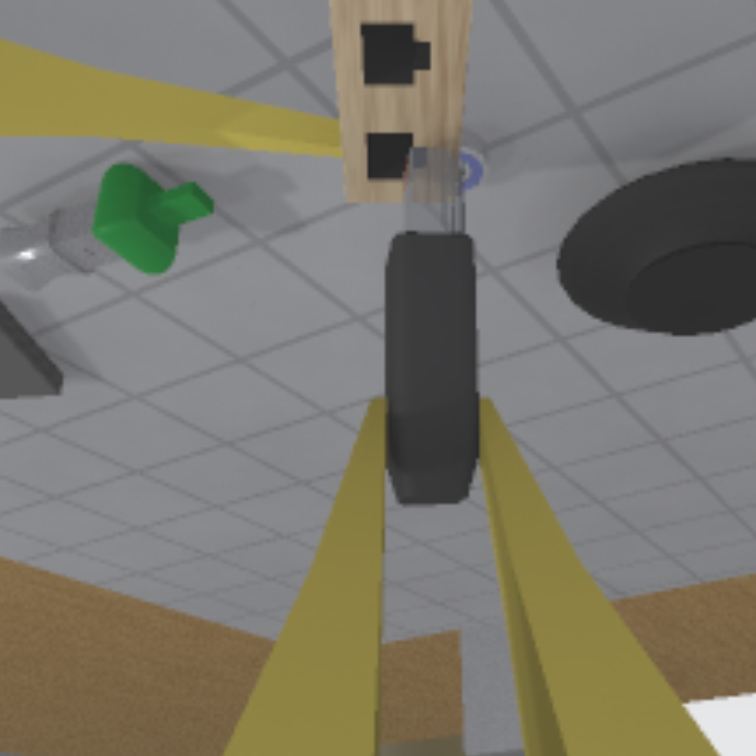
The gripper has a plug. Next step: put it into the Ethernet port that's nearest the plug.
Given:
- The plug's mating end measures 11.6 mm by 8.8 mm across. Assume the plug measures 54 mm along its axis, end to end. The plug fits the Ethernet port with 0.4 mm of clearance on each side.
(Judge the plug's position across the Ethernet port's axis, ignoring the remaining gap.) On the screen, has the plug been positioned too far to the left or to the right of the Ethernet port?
It has been positioned too far to the right.
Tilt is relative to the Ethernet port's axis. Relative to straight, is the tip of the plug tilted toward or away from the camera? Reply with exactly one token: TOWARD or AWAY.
TOWARD
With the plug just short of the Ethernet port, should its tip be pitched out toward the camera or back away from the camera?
Back away from the camera
